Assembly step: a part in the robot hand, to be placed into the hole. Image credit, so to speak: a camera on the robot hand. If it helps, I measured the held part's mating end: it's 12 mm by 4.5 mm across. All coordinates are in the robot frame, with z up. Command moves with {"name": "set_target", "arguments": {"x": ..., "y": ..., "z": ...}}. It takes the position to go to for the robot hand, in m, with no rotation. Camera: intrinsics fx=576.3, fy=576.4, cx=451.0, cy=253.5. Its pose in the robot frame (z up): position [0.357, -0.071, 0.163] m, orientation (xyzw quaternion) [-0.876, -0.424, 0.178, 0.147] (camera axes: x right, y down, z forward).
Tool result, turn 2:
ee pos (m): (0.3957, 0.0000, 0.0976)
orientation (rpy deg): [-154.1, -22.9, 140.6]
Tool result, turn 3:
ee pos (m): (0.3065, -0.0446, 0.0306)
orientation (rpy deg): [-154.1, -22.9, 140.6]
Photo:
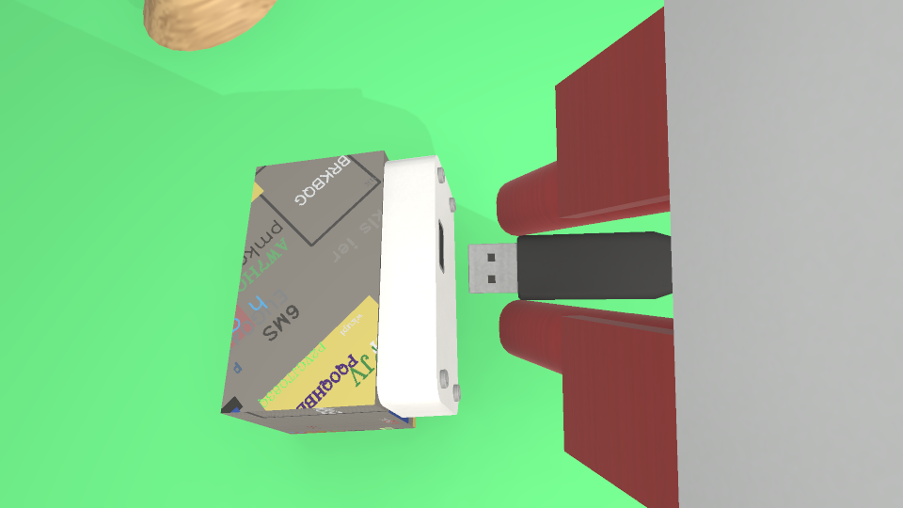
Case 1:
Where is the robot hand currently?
(0.3065, -0.0446, 0.0306)
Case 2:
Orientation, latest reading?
[-154.1, -22.9, 140.6]
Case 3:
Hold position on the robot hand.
{"name": "set_target", "arguments": {"x": 0.3065, "y": -0.0446, "z": 0.0306}}
